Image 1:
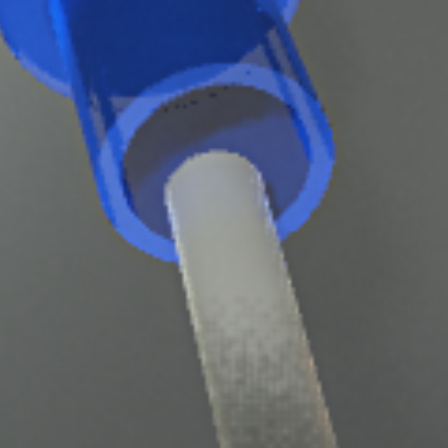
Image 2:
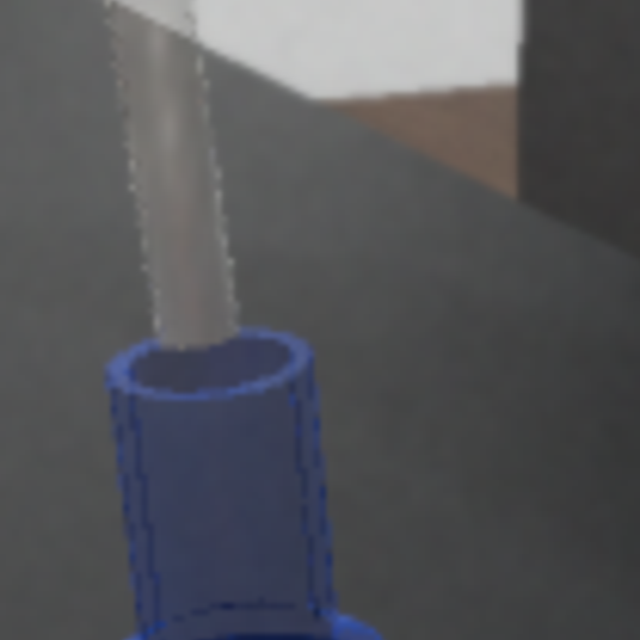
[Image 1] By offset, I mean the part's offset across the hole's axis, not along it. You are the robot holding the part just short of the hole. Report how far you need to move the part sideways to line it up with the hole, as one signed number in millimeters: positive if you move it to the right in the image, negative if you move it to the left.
+0.9 mm

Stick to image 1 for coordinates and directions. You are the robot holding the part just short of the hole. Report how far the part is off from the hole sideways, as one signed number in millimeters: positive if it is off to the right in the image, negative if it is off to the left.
-0.9 mm

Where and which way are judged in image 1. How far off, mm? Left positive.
0.9 mm

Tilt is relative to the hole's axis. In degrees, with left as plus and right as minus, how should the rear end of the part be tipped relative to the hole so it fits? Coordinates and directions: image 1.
-2.7°

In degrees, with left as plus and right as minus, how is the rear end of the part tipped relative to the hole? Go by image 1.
+2.7°

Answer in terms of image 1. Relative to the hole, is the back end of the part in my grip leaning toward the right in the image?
No
